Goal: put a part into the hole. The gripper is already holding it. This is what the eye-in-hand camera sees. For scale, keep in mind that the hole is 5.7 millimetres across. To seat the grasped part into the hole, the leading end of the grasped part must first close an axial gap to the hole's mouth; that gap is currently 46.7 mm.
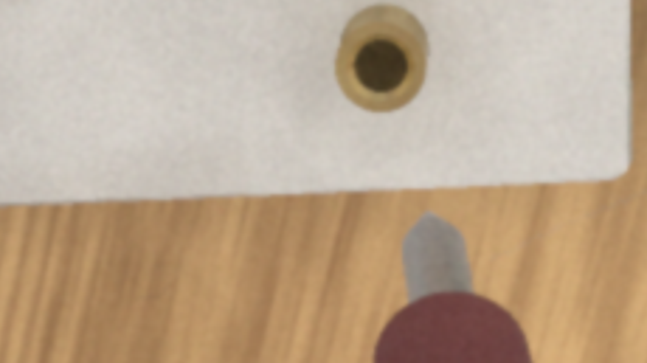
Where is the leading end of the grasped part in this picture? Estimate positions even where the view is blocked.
[428, 215]
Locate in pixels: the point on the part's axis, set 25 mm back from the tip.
[447, 335]
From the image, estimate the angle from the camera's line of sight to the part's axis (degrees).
20.9 deg
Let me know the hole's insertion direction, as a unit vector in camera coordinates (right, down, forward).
[0.05, -0.34, 0.94]
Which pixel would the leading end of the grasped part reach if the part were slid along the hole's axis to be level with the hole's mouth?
[437, 88]
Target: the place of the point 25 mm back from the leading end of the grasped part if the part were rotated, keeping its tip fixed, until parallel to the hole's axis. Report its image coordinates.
[421, 311]
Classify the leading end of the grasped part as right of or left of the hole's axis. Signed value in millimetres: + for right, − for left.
5.9
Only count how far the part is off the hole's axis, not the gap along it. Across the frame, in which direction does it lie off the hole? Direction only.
right
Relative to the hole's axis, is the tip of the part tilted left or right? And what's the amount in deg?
Left, 4.3 deg
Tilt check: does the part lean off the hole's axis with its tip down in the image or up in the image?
Up
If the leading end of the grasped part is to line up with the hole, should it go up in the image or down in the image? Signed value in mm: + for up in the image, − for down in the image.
2.1
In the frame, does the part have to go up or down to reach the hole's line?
It has to go up in the frame.
